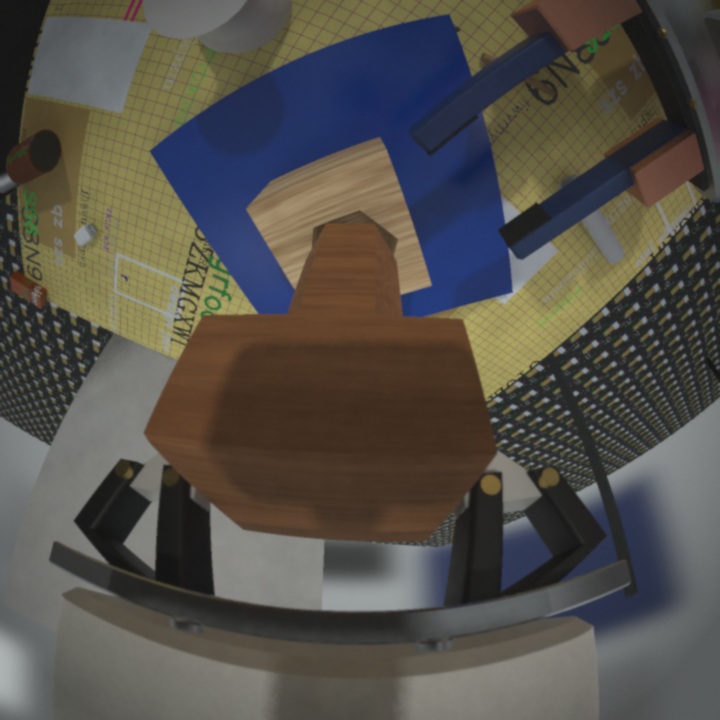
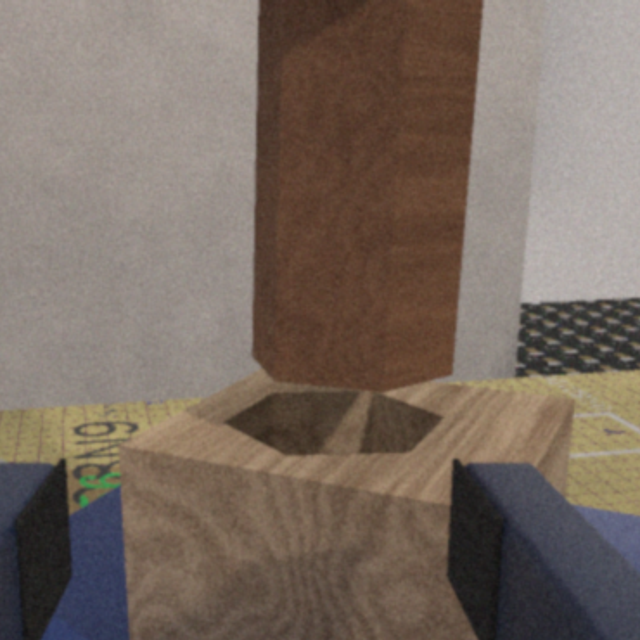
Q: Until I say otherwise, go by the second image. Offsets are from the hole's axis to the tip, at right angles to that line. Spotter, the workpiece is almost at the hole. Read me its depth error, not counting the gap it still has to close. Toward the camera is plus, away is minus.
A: +2 mm
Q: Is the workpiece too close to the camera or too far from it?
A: Too close
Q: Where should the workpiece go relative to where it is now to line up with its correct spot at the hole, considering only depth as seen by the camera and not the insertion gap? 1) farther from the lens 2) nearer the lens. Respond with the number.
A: 1
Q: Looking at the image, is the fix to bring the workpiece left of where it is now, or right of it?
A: The fix is to bring it left.
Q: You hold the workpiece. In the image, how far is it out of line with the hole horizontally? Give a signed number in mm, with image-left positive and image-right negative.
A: -3 mm
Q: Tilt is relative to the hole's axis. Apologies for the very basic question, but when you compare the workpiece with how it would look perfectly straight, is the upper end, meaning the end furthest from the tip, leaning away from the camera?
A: Yes
